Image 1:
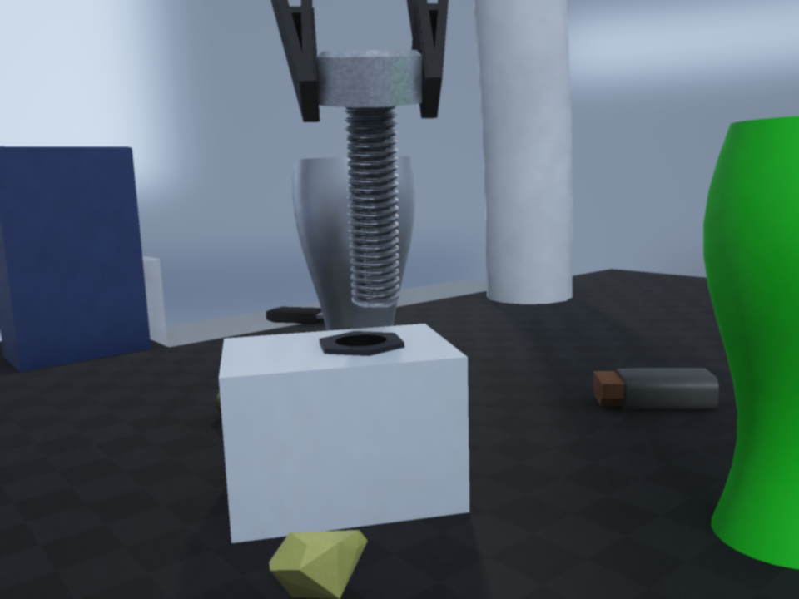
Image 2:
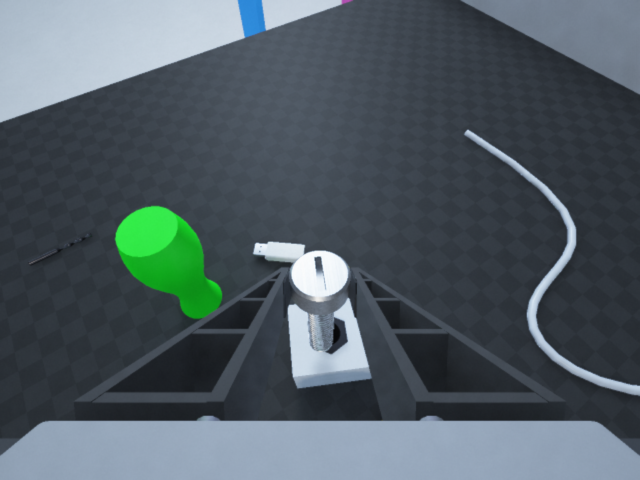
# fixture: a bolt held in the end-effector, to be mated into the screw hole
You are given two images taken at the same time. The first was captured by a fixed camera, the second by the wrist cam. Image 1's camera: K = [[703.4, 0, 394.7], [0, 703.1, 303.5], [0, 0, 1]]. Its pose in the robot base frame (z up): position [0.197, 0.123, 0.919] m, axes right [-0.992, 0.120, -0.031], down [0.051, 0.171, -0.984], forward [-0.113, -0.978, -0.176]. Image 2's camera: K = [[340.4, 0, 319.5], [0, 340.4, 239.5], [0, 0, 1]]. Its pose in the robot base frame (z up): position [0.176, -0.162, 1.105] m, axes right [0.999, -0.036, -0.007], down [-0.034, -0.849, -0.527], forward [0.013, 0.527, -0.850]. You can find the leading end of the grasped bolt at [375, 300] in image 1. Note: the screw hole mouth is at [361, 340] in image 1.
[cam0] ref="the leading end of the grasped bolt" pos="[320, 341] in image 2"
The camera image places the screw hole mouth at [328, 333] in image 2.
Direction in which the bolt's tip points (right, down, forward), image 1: [0.02, 0.94, 0.34]
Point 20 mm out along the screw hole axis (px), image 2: [329, 324]
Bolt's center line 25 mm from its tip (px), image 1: [373, 225]
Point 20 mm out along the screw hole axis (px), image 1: [358, 277]
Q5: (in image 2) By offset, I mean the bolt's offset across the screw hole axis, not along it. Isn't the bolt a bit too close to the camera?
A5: Yes
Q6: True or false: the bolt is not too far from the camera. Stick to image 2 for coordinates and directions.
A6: True
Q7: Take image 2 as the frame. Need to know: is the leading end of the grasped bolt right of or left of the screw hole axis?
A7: Left
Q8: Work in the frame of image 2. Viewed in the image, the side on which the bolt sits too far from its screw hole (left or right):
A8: Left
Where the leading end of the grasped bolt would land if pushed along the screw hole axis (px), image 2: [320, 345]
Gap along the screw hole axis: 10.9 mm
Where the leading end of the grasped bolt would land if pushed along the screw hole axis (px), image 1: [376, 333]
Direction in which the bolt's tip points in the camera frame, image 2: [0.01, 0.66, 0.75]
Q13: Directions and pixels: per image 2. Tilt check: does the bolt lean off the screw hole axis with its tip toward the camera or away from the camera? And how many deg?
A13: 10 degrees toward
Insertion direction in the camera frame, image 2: [0.01, 0.53, 0.85]
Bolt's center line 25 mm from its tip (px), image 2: [320, 322]
